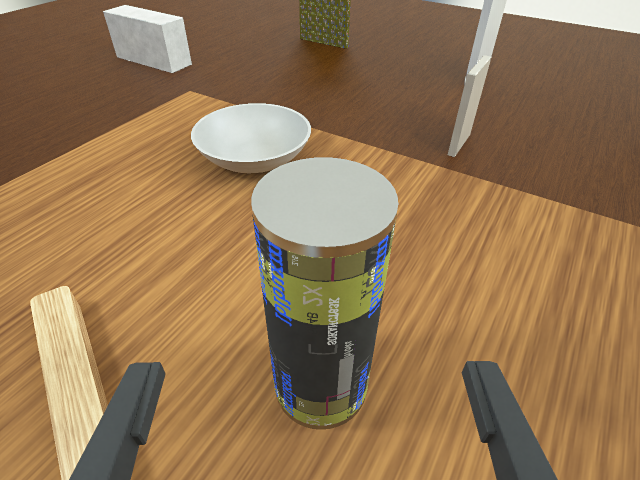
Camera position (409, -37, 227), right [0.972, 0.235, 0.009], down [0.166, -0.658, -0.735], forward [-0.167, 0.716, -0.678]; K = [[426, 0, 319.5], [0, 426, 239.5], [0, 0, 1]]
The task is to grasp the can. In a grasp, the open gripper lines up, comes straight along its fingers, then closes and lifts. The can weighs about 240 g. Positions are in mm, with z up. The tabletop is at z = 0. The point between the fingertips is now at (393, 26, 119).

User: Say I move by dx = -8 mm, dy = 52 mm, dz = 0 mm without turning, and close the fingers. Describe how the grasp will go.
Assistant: It's held firmly, and lifts cleanly.
